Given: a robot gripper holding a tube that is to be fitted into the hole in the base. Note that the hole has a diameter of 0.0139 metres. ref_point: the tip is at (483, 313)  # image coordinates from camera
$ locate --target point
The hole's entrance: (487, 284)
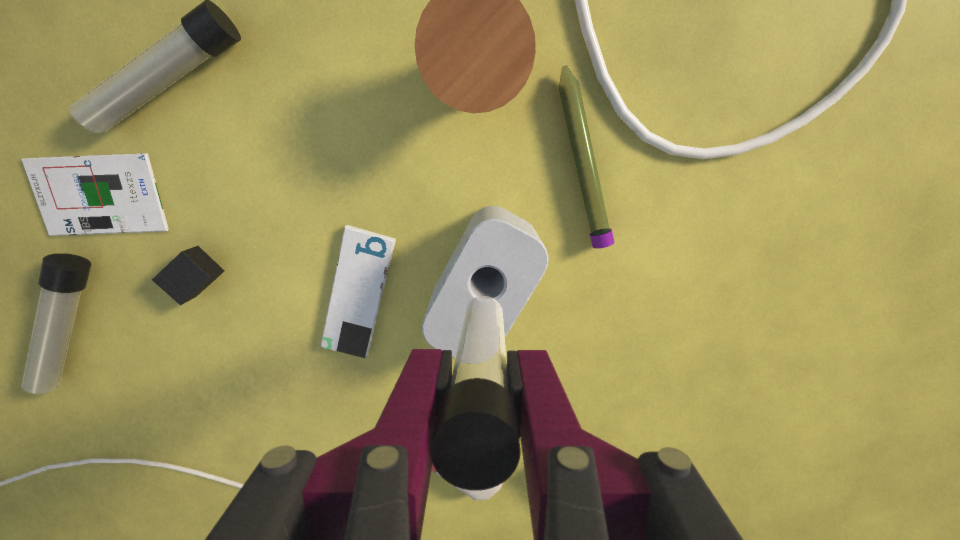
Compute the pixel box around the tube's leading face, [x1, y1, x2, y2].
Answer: [466, 297, 500, 329]

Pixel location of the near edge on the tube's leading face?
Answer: (483, 297)

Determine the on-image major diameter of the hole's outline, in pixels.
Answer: 34

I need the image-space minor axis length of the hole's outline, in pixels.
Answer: 32

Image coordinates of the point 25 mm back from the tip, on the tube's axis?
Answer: (482, 342)

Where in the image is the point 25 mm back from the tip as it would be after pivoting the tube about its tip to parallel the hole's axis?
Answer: (484, 347)

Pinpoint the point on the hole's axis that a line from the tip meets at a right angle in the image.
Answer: (488, 307)

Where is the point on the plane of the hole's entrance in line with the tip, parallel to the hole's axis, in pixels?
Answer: (483, 289)

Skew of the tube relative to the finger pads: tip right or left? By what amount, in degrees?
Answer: 1 deg right

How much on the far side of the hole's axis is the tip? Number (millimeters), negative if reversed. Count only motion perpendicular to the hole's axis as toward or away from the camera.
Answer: 2.2

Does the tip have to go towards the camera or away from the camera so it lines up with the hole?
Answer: Towards

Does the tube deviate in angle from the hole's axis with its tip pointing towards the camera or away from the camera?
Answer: Away
